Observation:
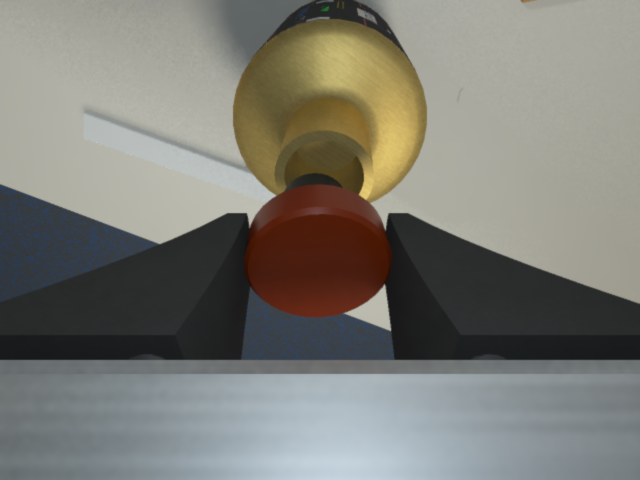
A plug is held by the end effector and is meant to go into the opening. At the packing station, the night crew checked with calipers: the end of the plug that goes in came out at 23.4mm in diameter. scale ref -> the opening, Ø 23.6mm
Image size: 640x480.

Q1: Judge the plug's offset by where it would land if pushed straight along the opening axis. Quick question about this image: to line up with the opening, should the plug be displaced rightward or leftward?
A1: It should be displaced rightward.
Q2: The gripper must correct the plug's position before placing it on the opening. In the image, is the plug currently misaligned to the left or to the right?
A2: To the left
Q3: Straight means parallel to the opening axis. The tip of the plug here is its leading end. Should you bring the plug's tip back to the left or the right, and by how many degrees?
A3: The right, 6°
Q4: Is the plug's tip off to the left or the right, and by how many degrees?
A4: The left, 6°
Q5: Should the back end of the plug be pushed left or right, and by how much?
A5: Left, 6°
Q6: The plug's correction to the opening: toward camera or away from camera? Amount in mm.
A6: Toward camera, 2.4 mm.
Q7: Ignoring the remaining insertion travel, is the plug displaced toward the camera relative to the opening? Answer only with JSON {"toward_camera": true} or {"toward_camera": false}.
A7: {"toward_camera": false}
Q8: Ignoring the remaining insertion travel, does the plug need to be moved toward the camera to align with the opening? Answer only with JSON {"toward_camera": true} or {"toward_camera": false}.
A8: {"toward_camera": true}
